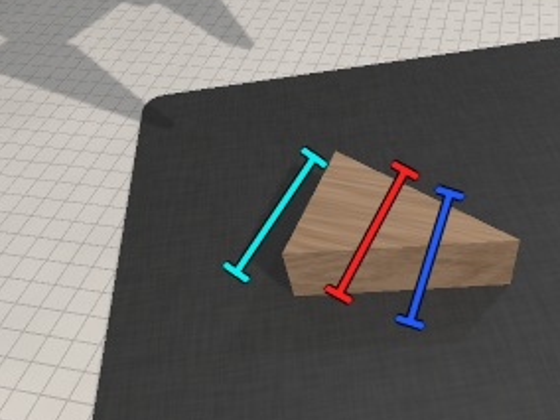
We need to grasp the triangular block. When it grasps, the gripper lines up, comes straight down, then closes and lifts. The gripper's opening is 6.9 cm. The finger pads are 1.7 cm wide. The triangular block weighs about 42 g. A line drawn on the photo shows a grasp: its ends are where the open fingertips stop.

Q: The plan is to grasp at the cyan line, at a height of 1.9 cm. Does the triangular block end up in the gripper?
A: No.
